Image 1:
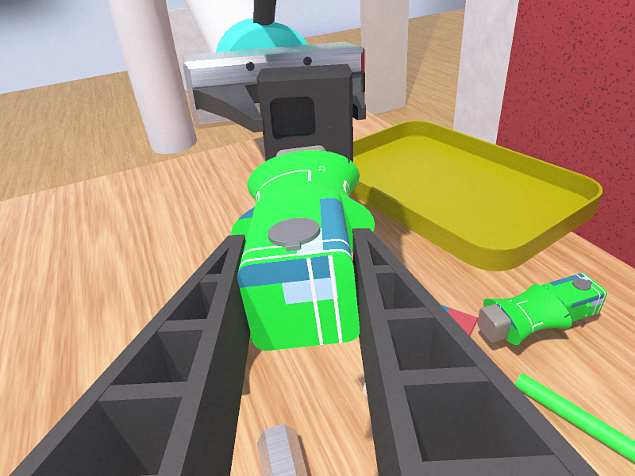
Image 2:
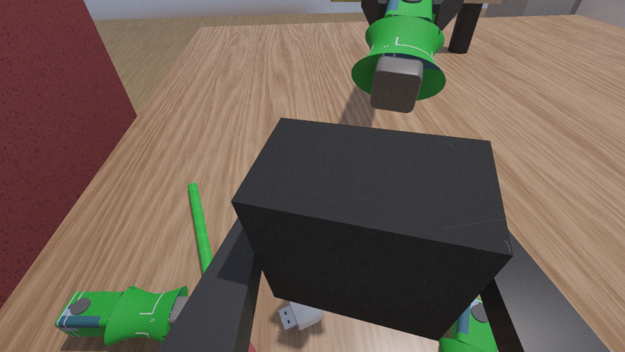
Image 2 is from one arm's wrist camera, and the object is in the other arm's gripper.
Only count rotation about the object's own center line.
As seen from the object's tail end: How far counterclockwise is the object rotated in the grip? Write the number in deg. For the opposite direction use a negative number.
4

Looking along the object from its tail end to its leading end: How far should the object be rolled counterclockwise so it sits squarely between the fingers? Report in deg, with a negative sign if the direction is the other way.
-4

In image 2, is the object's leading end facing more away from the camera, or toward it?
Toward

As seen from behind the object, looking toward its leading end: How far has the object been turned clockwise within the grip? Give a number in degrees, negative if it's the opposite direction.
-4
